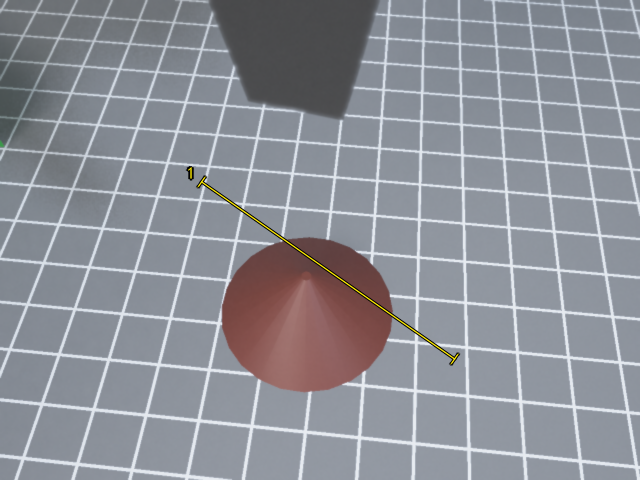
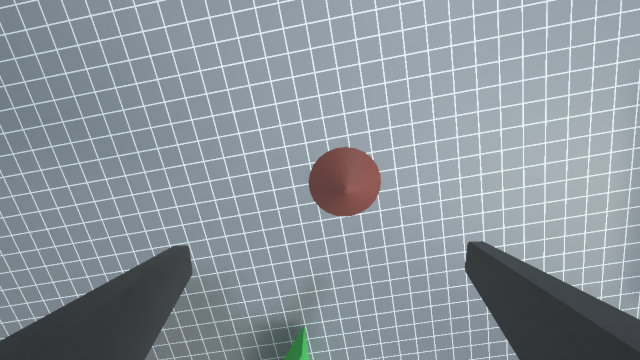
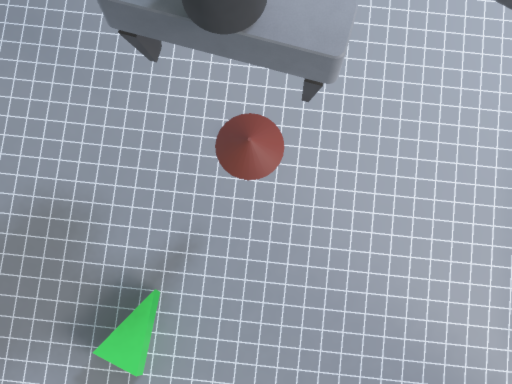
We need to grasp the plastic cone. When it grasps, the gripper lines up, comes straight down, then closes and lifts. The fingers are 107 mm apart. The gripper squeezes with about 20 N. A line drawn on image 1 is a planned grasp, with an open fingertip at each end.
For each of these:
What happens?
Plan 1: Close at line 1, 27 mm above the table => The fingers miss it, and close on air.
